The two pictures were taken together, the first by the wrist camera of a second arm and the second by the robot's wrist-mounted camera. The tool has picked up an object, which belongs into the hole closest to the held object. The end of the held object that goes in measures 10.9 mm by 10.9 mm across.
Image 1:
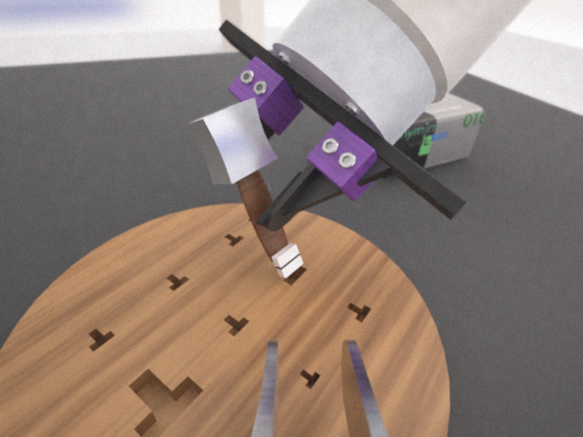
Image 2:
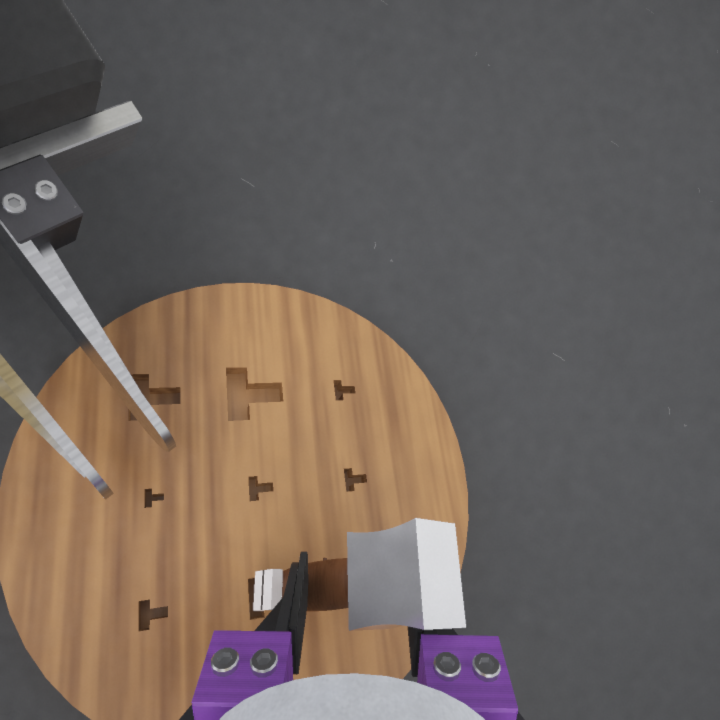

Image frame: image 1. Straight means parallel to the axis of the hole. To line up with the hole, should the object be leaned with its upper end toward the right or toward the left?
Its upper end should be leaned toward the right.
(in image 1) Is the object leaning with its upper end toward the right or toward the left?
Its upper end is leaning toward the left.
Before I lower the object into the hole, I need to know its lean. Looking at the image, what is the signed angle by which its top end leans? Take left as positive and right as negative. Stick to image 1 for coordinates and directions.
22°
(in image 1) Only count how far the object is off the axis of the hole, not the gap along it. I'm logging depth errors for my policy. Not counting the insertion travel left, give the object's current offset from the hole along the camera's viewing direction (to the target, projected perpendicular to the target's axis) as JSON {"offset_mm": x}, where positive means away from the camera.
{"offset_mm": -1.2}
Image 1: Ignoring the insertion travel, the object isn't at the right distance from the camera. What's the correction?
Move it farther from the camera.
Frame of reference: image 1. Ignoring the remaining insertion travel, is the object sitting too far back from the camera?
No.
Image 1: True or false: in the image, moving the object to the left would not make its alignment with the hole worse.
False
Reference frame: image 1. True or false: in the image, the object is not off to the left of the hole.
False
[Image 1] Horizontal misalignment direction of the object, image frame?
left
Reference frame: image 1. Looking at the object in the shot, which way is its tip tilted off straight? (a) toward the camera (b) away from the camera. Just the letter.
a
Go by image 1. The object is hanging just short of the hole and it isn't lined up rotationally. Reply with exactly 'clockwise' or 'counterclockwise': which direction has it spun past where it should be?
clockwise
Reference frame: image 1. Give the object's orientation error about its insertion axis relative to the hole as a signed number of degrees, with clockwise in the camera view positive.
8°
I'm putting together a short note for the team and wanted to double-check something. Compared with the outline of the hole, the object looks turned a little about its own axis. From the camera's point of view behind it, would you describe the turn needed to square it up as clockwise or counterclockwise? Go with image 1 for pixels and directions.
Counterclockwise
